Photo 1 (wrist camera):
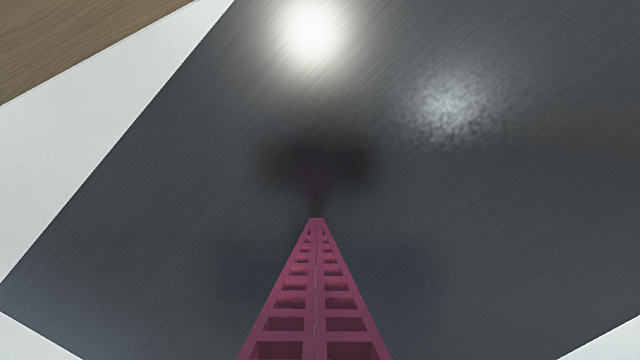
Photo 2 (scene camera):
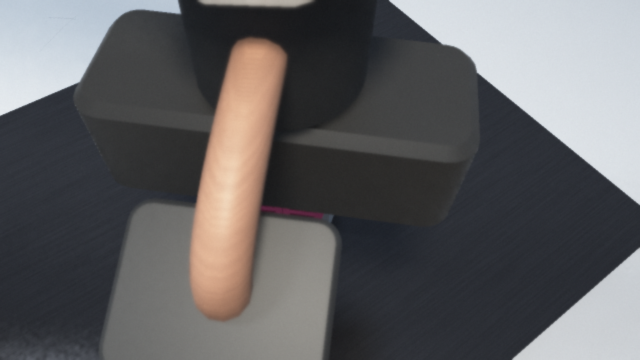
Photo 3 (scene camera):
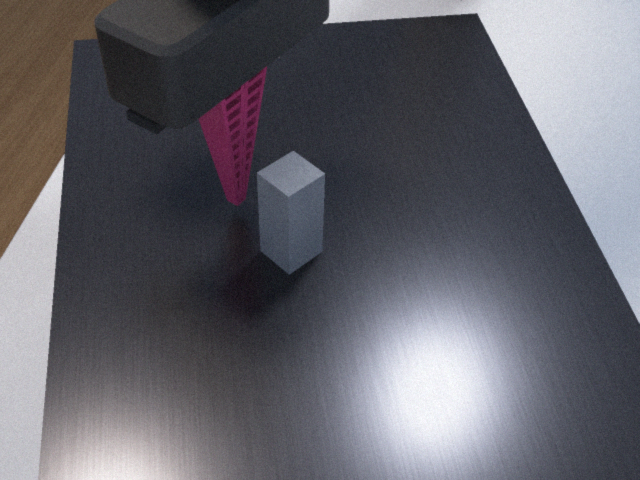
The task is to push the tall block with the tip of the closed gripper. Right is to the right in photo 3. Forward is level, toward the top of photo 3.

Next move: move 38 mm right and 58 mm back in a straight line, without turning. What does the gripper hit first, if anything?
The tall block
